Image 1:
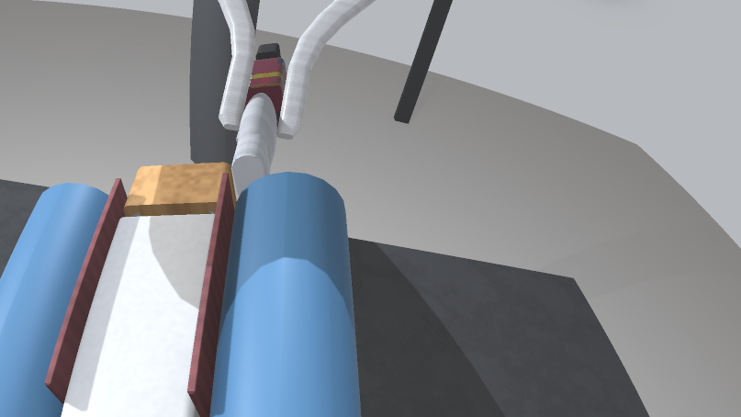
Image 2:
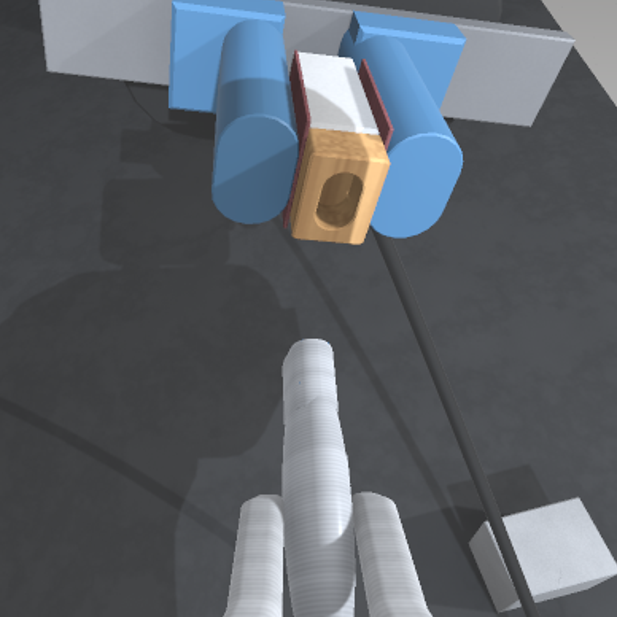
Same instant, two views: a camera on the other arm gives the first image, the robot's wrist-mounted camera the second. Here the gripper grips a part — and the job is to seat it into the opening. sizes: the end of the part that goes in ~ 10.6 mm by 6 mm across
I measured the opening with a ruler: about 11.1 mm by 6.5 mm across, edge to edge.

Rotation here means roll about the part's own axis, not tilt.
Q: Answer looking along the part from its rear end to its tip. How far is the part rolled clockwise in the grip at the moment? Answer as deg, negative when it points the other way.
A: +17

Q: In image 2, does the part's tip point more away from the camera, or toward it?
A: away
